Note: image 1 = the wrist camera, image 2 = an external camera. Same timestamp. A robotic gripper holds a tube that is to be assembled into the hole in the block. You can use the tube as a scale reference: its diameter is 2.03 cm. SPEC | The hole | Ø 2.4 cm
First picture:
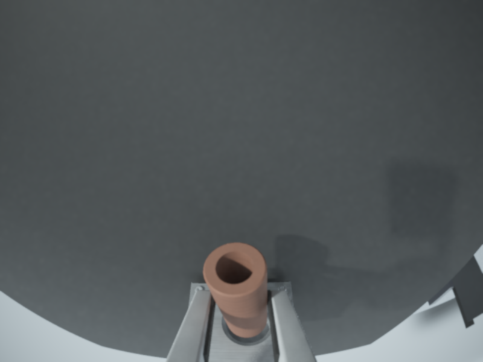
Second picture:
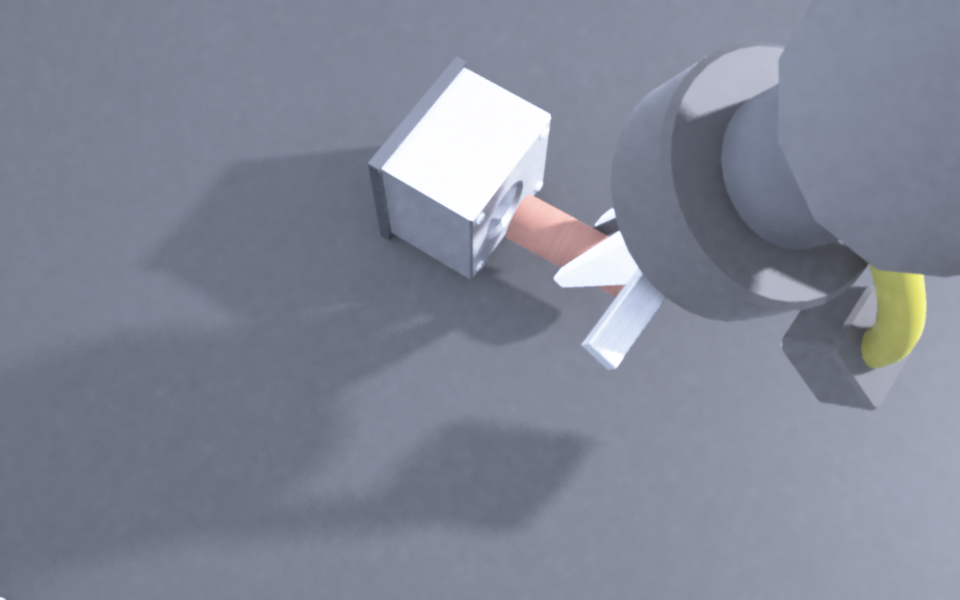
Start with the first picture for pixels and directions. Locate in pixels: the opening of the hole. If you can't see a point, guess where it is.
[248, 321]
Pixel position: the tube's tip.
[247, 318]
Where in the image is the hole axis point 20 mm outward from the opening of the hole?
[246, 310]
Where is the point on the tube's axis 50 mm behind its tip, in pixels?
[236, 275]
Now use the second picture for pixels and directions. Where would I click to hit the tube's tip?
[518, 216]
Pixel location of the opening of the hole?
[505, 210]
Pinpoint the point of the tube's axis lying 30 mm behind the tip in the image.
[581, 250]
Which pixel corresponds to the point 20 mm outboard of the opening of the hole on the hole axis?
[546, 233]
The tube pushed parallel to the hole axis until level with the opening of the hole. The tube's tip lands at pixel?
[505, 209]
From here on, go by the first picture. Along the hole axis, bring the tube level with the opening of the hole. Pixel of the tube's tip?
[247, 321]
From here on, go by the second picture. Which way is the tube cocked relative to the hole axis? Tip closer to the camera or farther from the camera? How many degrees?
closer, 3 degrees
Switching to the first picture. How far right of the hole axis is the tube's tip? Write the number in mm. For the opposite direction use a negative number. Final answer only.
-0.4
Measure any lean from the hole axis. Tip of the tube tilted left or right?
Right
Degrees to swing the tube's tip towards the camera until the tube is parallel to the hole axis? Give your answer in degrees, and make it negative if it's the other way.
-2
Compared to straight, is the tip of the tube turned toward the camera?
Yes
